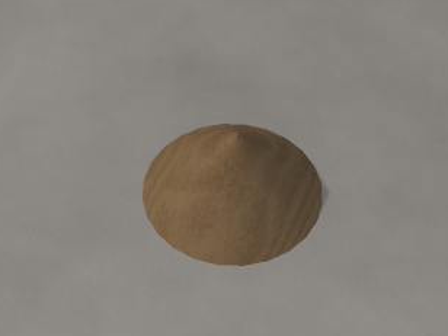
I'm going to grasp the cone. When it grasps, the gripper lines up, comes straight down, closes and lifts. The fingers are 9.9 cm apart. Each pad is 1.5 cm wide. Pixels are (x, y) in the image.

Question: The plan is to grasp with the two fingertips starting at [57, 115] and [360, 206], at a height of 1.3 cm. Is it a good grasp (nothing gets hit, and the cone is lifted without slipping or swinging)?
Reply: No.
